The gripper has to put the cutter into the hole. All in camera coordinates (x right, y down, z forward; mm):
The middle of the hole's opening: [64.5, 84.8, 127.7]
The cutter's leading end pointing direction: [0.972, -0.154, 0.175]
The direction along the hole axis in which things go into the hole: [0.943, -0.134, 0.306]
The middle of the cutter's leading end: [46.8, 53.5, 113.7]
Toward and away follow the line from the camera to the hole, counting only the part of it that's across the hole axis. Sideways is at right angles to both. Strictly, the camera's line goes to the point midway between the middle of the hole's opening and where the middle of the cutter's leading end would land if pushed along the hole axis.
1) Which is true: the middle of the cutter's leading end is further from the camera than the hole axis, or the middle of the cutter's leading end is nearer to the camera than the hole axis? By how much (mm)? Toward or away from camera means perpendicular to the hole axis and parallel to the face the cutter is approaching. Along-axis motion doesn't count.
28 mm nearer

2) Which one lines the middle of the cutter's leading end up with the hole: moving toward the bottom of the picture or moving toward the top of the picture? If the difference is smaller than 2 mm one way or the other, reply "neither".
down

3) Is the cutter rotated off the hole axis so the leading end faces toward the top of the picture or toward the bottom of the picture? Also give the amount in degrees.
3.9 deg down

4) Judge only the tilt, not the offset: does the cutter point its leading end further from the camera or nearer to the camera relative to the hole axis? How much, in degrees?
6.8 deg nearer
